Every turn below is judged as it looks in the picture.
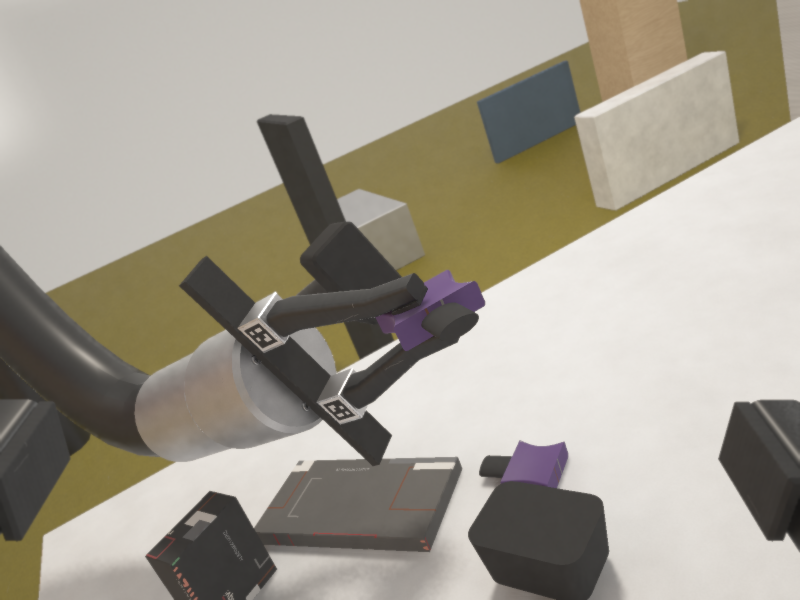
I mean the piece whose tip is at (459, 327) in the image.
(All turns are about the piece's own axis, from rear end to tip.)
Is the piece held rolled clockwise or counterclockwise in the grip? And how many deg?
clockwise, 16°

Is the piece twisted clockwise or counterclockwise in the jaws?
clockwise
